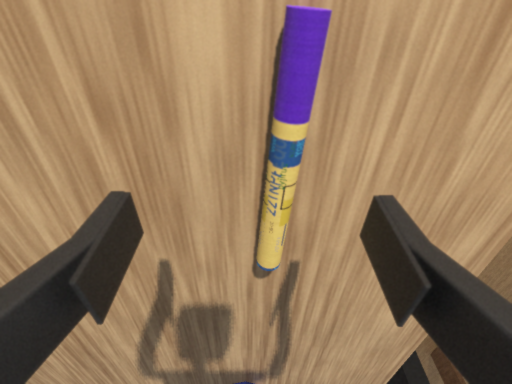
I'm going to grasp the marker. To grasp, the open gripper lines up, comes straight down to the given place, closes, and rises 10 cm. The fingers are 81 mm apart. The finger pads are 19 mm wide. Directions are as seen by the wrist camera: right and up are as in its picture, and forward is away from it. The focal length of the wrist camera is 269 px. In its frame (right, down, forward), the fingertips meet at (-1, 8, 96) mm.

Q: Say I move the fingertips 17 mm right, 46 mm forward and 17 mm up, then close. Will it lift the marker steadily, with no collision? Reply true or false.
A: true

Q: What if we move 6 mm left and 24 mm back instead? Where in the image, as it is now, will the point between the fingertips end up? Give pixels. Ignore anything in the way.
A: (229, 222)

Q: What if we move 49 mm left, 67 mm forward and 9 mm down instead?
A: (173, 220)

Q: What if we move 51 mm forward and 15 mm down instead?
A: (253, 233)

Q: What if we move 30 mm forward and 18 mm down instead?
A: (253, 248)

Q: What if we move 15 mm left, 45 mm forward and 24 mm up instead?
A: (224, 162)

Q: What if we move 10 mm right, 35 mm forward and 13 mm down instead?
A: (273, 235)

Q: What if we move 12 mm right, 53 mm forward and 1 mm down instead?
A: (275, 207)

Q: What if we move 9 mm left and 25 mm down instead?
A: (228, 284)
